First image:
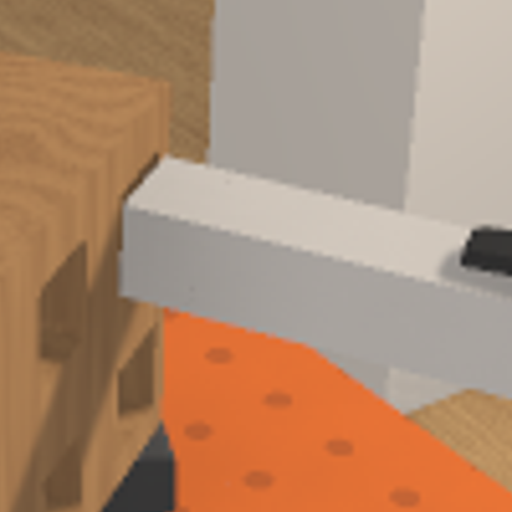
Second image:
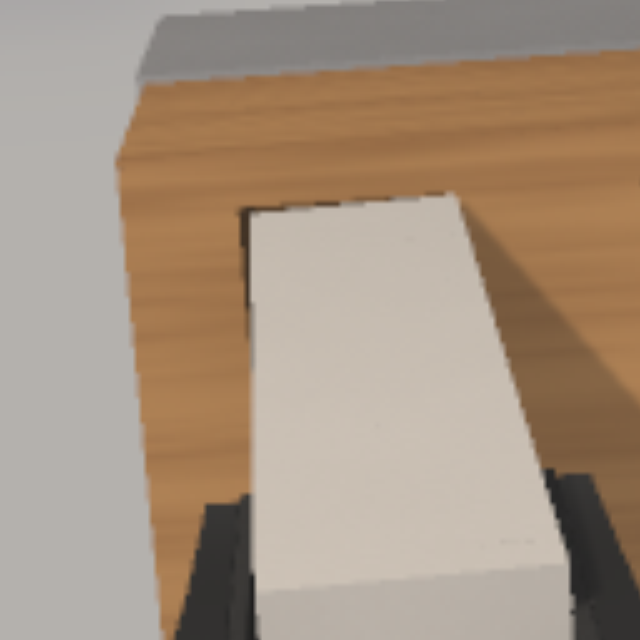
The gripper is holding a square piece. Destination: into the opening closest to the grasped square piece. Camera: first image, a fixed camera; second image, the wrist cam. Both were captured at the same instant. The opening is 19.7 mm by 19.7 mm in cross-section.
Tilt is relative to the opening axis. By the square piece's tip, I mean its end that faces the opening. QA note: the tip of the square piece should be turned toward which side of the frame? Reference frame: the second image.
Right
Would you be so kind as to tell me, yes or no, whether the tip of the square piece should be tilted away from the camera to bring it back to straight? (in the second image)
Yes
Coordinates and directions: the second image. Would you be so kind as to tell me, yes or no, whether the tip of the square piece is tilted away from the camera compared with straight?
No
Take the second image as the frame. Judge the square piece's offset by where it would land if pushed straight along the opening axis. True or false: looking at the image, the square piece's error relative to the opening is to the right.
True
